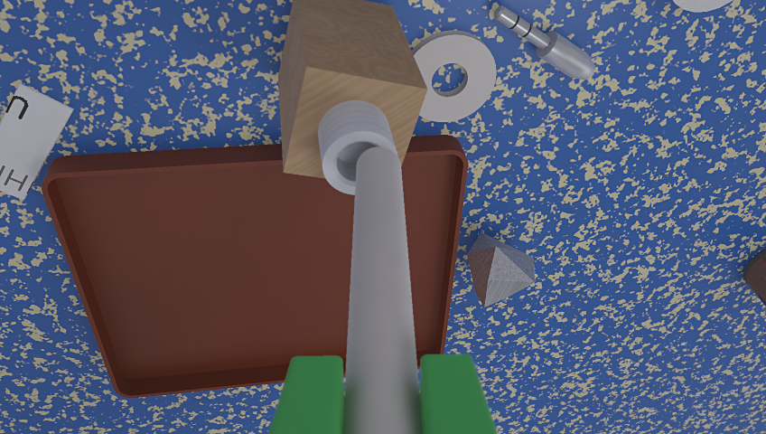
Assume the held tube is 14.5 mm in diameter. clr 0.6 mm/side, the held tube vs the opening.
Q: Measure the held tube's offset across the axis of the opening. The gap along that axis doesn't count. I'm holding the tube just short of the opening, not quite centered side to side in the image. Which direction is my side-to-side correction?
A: Leftward.
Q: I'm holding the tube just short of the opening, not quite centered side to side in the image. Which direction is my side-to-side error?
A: Rightward.
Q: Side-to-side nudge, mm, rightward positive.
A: -6 mm
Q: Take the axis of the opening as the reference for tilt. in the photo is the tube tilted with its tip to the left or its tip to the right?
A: right
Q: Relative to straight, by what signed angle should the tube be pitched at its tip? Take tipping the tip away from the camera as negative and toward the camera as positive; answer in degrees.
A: +10°
